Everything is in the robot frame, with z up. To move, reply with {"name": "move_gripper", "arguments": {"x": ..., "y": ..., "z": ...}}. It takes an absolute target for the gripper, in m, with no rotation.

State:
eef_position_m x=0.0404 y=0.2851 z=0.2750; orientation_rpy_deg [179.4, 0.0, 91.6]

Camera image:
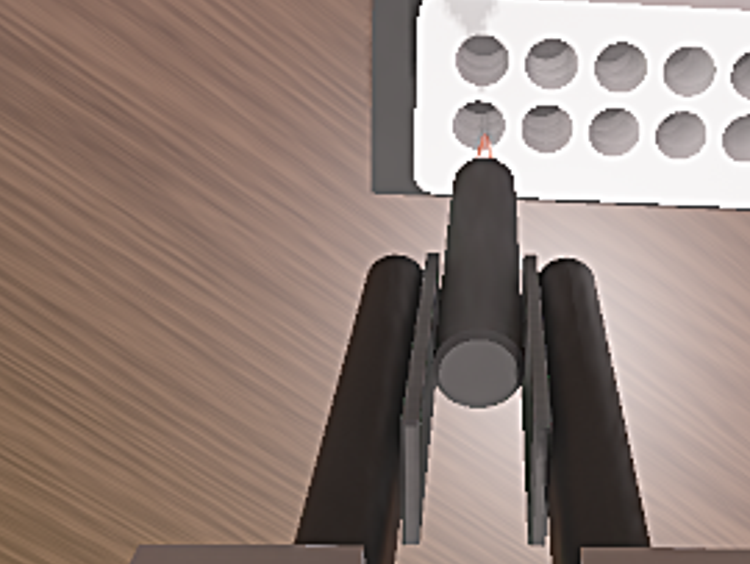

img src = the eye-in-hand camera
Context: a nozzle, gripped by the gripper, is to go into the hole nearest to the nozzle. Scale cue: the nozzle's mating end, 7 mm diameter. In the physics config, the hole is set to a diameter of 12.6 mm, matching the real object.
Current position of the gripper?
x=0.0404 y=0.2851 z=0.2750

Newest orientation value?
[179.4, 0.0, 91.6]
